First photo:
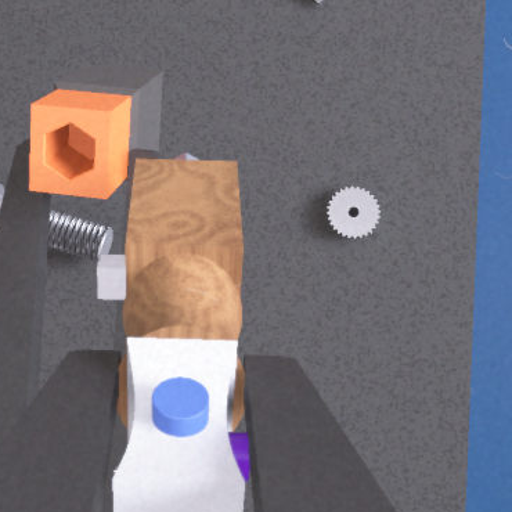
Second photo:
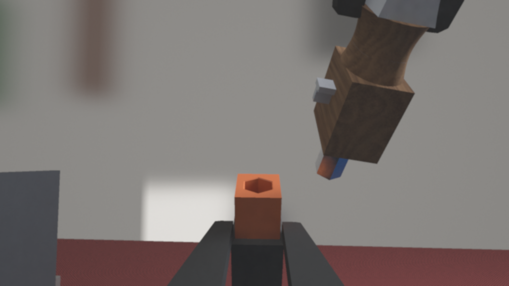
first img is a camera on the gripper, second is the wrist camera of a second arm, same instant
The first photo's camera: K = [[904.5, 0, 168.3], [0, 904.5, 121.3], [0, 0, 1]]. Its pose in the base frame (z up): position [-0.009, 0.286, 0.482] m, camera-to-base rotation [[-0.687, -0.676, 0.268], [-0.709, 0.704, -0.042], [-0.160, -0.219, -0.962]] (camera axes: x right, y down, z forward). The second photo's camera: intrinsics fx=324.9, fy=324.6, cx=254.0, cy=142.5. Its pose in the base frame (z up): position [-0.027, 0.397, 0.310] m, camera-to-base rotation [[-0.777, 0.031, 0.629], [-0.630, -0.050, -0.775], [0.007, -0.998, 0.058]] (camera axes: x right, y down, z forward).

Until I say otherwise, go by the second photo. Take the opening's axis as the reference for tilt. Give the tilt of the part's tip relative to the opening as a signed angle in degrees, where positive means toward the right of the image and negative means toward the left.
-12°
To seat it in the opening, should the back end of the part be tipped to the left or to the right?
left
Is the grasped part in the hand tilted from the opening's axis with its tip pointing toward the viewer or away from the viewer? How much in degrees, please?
Away, 14°
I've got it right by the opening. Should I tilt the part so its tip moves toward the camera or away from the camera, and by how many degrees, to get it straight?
Tip toward the camera, 14°
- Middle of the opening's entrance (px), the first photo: (69, 151)
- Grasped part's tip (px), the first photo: (185, 174)
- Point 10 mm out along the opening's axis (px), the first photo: (54, 163)
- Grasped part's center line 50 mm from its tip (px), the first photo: (181, 349)
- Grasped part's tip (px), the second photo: (327, 171)
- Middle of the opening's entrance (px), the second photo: (258, 184)
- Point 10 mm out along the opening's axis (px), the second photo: (258, 161)
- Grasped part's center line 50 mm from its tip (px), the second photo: (380, 43)
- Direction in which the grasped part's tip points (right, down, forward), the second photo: [-0.18, 0.79, 0.59]
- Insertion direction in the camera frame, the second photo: [-0.01, 0.93, 0.36]
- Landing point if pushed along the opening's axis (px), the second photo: (325, 186)
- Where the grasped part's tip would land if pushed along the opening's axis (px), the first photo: (191, 166)
